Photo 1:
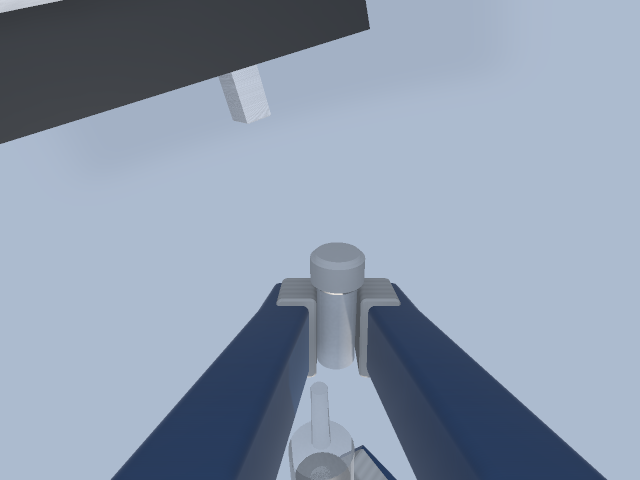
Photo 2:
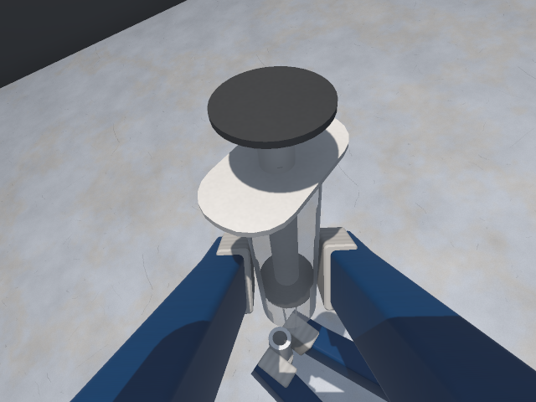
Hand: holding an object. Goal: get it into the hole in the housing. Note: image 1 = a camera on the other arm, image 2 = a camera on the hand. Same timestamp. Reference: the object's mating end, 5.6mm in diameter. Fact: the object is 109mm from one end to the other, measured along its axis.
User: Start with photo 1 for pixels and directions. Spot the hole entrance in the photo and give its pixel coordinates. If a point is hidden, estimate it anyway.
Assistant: (335, 356)
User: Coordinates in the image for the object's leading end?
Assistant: (319, 388)
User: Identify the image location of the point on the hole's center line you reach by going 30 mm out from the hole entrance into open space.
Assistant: (333, 436)
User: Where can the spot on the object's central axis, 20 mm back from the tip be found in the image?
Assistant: (320, 438)
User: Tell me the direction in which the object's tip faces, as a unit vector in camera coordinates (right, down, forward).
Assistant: [-0.03, -0.89, -0.46]
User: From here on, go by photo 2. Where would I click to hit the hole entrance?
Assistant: (279, 338)
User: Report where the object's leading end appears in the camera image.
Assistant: (291, 326)
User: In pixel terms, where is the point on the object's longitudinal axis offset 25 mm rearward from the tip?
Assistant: (289, 300)
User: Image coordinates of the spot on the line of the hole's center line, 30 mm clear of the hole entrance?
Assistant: (279, 309)
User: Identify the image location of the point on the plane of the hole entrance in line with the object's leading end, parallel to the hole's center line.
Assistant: (290, 333)
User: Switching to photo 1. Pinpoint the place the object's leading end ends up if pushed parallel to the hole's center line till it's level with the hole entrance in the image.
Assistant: (319, 363)
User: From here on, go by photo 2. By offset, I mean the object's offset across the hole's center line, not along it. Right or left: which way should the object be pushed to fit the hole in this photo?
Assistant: It should be pushed to the left.
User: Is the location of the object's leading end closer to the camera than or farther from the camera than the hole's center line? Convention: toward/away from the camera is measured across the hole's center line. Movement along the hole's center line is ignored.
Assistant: farther
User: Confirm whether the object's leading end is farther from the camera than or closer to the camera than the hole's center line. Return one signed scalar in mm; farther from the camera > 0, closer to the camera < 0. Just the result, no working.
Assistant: 2.2
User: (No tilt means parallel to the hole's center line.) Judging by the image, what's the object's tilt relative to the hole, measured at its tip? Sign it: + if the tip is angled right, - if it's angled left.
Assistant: 3°
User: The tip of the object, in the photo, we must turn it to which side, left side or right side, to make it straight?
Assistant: left
